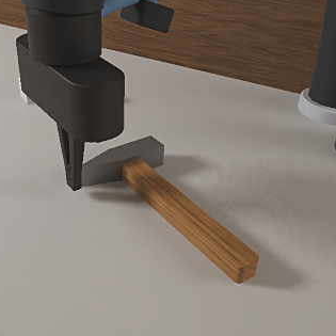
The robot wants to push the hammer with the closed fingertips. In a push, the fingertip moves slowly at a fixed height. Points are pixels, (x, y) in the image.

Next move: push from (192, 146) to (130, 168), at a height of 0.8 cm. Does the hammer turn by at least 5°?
No.
